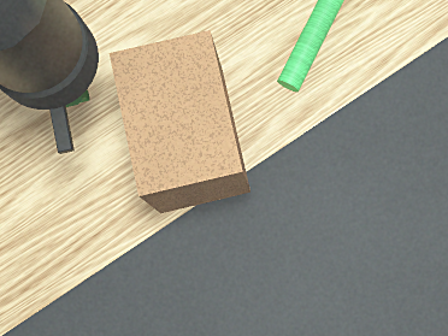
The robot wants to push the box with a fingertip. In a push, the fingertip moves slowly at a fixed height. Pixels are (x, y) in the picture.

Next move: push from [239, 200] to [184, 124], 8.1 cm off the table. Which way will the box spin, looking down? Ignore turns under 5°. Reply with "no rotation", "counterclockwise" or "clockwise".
no rotation
